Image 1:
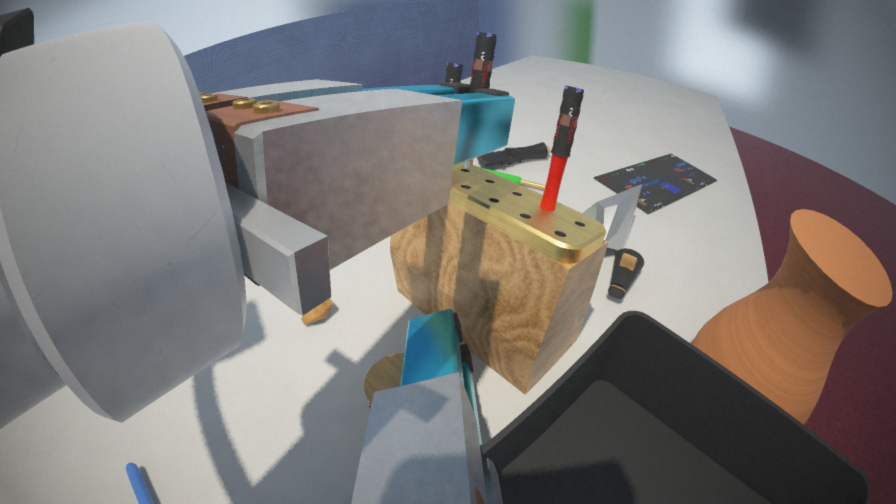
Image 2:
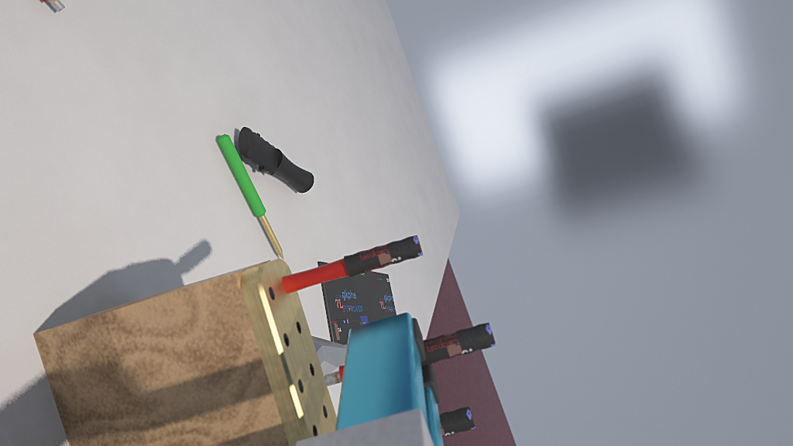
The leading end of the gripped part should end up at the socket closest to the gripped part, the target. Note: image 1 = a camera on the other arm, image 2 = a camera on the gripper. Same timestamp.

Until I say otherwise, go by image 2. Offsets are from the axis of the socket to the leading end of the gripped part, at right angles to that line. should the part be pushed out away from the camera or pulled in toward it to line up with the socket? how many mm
pushed out away from the camera, 0.9 mm
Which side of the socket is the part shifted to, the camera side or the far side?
The camera side, 0.9 mm.
